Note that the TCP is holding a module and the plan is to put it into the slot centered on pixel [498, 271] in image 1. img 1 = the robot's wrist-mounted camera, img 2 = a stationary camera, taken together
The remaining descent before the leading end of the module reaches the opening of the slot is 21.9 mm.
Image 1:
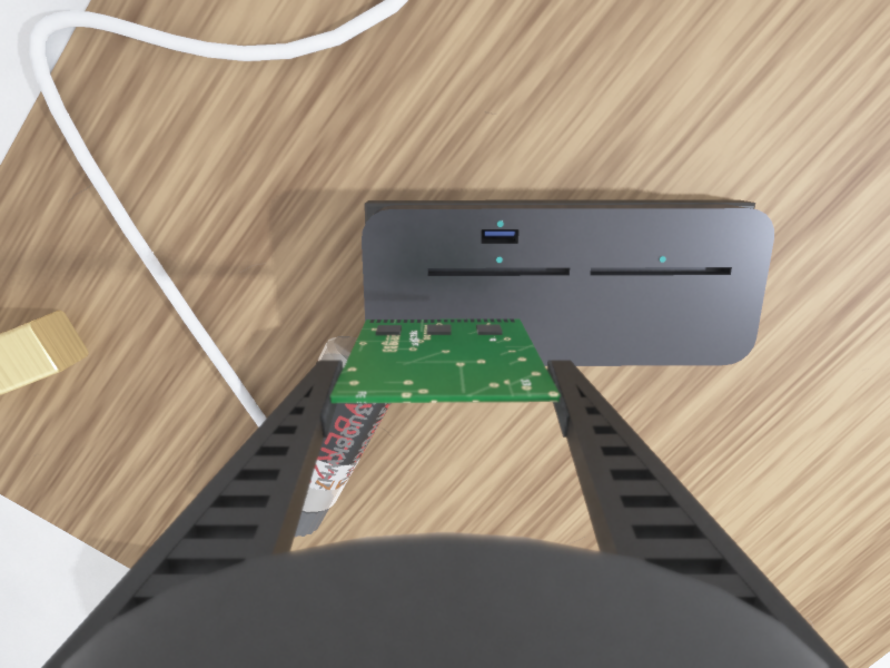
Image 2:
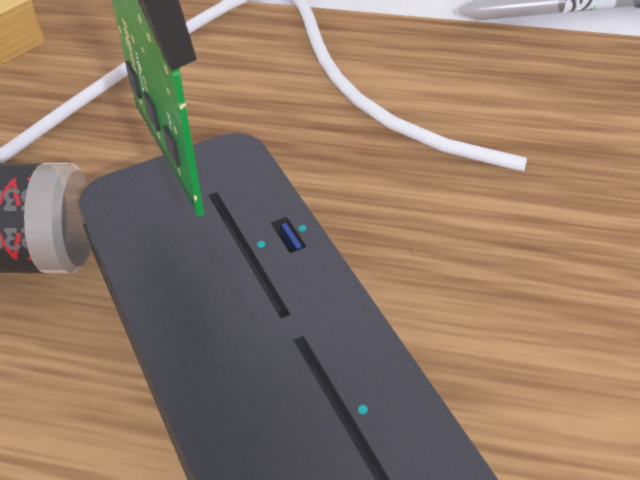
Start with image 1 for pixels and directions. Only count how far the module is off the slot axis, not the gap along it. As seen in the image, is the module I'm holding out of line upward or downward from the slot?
downward

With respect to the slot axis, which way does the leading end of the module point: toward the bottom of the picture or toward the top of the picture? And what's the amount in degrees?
1° down

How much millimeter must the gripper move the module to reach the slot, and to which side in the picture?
19 mm to the right

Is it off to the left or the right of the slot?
left

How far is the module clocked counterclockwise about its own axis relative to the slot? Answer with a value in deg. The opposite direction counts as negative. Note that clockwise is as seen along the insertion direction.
0
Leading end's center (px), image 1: (443, 321)
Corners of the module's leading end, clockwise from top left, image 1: (367, 319), (518, 318), (518, 323), (367, 324)
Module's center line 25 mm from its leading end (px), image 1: (443, 346)
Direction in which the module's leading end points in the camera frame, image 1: [-0.01, -0.28, 0.96]
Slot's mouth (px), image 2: (246, 250)
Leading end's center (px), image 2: (167, 156)
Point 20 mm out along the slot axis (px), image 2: (237, 194)
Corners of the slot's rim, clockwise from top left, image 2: (207, 195), (217, 191), (290, 314), (280, 318)
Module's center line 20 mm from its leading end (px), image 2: (154, 90)
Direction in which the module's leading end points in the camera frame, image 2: [0.01, 0.68, 0.73]
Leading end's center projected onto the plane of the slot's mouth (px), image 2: (181, 218)
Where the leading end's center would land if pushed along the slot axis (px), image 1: (442, 303)

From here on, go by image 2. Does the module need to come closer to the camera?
Yes.
